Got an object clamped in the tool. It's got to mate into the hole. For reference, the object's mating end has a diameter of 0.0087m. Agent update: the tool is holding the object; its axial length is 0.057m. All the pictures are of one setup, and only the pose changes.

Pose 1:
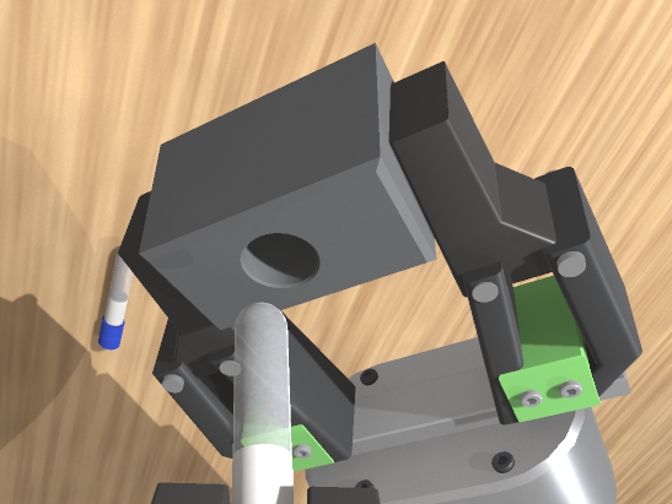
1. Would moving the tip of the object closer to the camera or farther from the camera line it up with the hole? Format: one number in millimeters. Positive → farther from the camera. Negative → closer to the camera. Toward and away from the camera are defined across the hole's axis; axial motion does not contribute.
-4.6
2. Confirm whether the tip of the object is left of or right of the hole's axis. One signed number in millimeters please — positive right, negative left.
-2.7
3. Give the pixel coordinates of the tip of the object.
[261, 308]
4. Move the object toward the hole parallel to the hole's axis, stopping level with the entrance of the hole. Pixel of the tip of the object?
[263, 278]

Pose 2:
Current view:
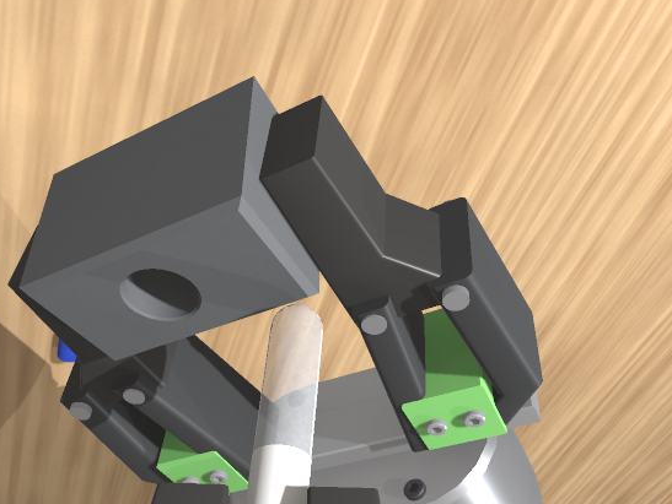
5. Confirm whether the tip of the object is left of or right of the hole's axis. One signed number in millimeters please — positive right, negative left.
23.1
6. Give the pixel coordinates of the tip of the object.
[299, 310]
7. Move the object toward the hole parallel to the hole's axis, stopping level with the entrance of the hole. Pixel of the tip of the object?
[299, 307]

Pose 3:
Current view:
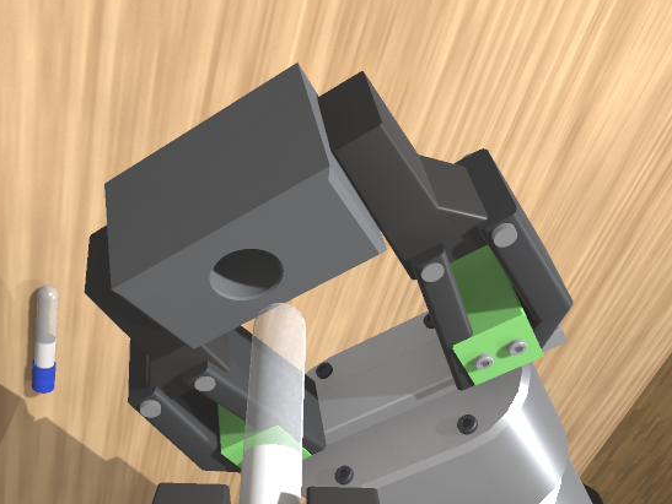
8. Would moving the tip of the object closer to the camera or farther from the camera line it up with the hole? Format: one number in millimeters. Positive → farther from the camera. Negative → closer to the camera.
2.7
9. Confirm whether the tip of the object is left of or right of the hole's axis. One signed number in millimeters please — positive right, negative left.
4.6
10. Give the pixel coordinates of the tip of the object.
[280, 309]
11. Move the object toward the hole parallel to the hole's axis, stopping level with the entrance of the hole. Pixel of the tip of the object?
[269, 260]

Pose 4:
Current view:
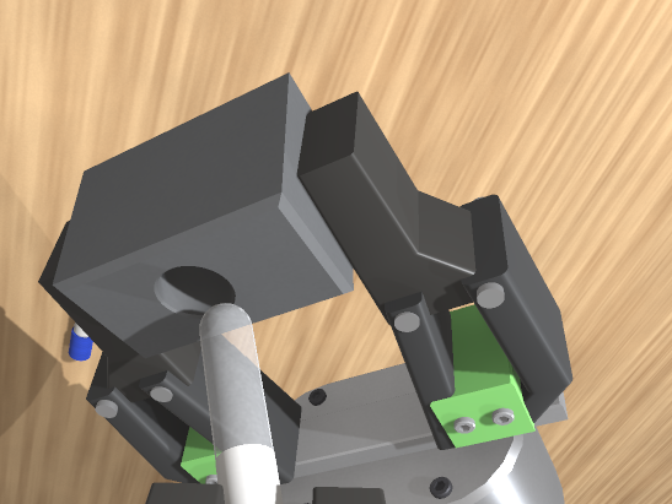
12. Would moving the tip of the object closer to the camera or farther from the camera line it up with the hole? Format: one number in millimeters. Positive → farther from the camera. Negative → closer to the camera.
-1.1
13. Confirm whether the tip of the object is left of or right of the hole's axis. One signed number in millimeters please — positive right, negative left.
4.9
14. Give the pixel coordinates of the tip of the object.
[223, 309]
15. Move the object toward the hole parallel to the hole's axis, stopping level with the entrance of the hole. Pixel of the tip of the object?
[224, 302]

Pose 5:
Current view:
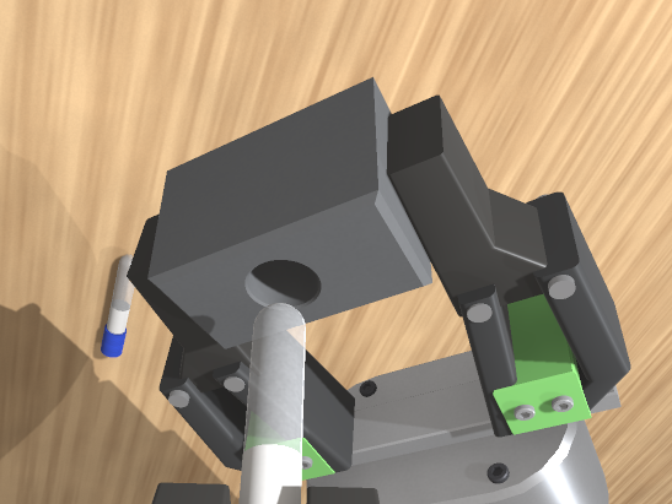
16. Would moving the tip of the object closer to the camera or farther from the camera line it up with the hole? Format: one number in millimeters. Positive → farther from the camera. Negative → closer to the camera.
1.7
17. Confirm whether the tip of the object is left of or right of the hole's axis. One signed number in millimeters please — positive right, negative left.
-0.2
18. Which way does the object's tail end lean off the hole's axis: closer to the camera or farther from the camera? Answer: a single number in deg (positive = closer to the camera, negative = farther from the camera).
0
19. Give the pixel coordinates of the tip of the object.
[280, 309]
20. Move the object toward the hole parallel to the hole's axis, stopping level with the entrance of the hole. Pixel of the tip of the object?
[282, 279]

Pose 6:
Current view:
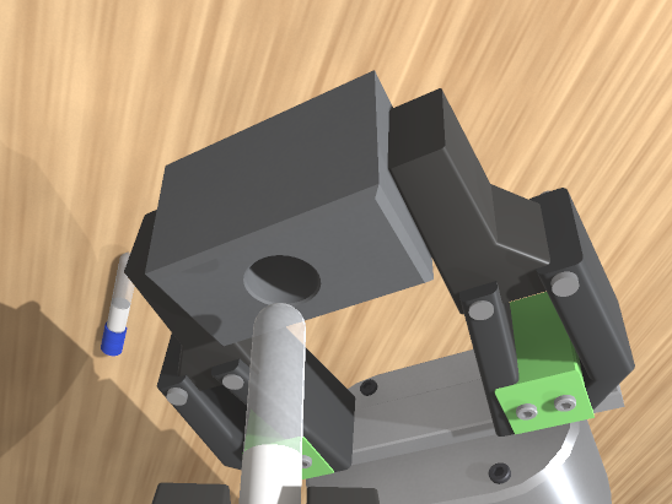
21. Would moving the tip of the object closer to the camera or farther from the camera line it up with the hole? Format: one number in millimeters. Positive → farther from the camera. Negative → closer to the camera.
0.0
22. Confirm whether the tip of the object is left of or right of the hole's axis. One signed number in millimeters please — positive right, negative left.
0.0
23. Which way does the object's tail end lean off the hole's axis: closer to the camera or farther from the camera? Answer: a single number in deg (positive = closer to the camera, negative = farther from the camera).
0
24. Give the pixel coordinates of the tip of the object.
[280, 309]
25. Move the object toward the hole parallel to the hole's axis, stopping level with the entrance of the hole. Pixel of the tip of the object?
[282, 282]

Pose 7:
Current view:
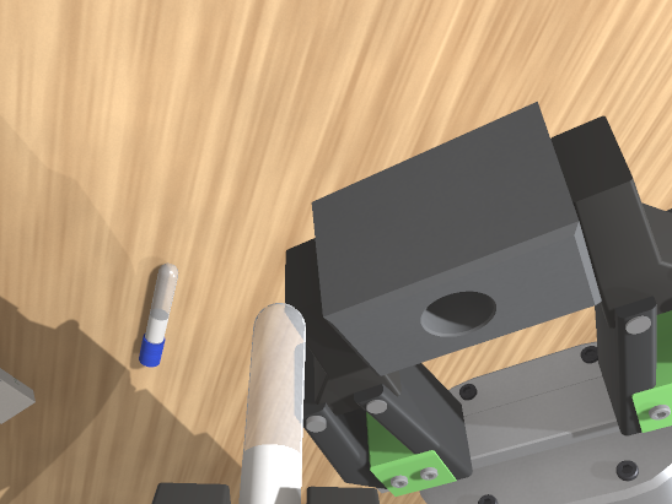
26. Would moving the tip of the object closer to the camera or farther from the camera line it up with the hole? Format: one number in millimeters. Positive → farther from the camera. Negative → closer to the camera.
10.0
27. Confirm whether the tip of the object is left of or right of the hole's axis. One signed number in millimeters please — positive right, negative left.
-30.2
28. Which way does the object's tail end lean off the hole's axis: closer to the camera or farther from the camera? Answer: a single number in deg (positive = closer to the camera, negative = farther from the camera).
3
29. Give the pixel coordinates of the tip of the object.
[280, 309]
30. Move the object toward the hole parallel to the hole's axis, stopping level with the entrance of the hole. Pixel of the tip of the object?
[280, 308]

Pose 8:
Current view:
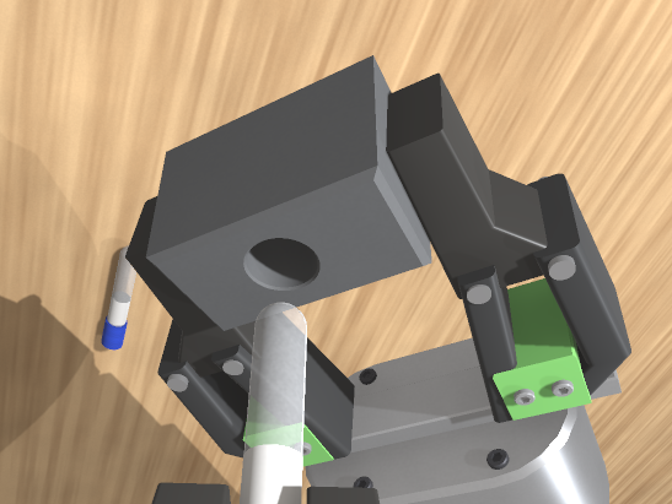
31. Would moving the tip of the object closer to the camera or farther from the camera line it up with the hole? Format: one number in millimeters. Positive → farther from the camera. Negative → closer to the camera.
-0.3
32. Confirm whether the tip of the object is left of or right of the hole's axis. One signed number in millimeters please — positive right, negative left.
0.5
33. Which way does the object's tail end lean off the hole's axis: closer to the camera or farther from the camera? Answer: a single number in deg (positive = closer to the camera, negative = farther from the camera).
0
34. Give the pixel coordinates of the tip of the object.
[282, 308]
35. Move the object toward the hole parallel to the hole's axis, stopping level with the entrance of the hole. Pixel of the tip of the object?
[284, 267]
